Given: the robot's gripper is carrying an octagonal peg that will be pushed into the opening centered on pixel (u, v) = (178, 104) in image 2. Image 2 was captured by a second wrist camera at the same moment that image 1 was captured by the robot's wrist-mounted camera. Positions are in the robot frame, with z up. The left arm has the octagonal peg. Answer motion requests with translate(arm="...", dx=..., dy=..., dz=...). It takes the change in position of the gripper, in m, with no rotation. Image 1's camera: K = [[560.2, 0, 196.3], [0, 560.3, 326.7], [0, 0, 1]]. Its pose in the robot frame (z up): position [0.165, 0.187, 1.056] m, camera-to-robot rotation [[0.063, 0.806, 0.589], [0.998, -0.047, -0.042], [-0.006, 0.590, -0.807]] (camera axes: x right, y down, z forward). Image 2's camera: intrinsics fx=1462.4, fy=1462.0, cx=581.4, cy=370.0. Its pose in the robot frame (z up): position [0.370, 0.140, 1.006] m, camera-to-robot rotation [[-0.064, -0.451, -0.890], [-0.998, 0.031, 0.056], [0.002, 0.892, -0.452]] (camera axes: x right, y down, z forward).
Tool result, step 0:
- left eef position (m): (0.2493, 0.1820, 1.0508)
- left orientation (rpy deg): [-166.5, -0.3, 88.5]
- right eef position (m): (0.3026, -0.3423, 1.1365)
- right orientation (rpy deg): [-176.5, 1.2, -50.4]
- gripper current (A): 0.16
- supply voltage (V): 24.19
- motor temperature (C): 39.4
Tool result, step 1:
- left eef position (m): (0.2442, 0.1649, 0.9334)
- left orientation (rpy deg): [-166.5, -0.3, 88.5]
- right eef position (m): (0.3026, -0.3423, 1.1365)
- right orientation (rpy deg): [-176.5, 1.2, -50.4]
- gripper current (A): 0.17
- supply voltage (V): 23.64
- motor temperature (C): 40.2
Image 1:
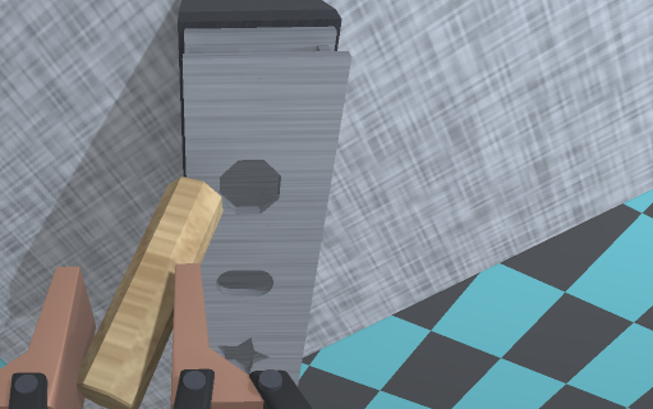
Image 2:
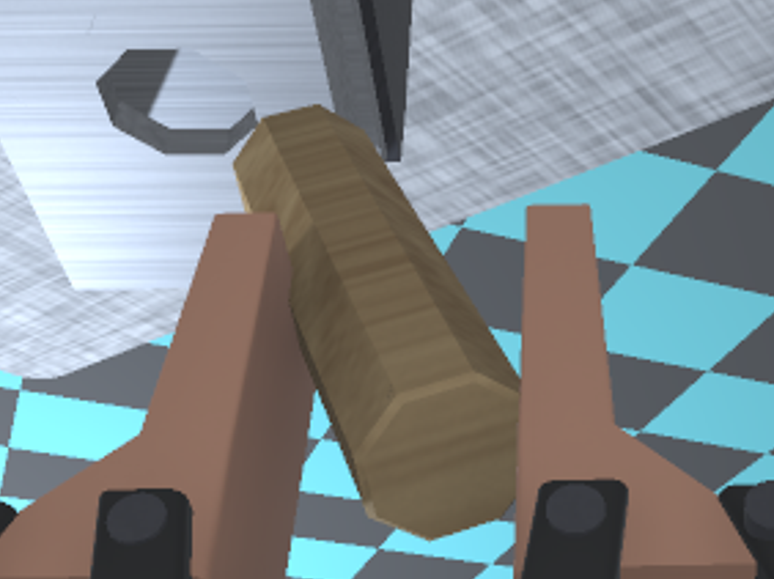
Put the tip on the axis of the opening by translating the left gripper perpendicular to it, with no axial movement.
translate(arm="left", dx=0.0032, dy=0.0155, dz=-0.0003)
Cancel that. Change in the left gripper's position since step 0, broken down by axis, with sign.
(-0.0051, -0.0171, -0.1174)
